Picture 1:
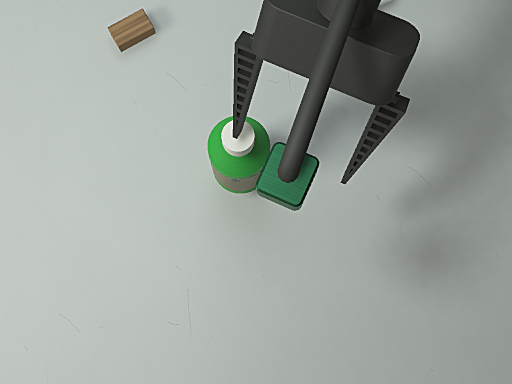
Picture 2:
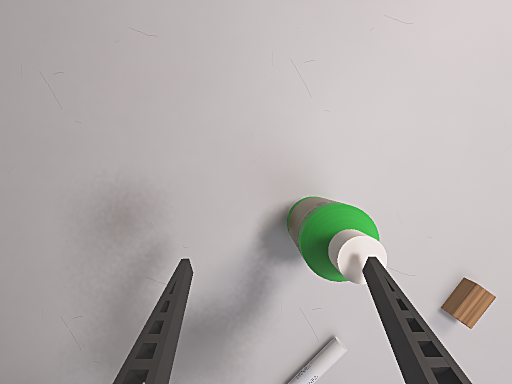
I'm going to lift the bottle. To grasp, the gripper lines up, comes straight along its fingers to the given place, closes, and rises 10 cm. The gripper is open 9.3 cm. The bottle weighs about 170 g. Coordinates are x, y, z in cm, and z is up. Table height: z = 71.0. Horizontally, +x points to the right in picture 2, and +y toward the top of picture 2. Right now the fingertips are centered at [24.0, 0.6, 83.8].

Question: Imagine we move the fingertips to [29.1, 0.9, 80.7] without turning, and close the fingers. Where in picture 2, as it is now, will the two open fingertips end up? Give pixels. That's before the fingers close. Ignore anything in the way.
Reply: [280, 244] and [420, 242]

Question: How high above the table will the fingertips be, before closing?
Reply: 9.7 cm

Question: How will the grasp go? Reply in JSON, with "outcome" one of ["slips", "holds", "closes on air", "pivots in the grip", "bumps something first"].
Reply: {"outcome": "holds"}

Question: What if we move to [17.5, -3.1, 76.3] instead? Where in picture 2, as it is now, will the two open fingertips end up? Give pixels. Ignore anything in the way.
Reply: [141, 276] and [248, 275]

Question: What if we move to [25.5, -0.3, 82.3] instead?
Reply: [222, 271] and [377, 270]

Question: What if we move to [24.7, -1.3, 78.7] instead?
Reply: [219, 265] and [342, 264]

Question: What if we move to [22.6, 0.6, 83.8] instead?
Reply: [164, 265] and [337, 263]

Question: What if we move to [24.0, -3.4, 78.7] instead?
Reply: [211, 293] and [333, 292]

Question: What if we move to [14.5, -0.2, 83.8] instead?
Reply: [16, 279] and [187, 277]

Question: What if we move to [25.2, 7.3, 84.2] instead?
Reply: [210, 139] and [394, 136]

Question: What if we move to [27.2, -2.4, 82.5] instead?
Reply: [251, 306] and [407, 305]
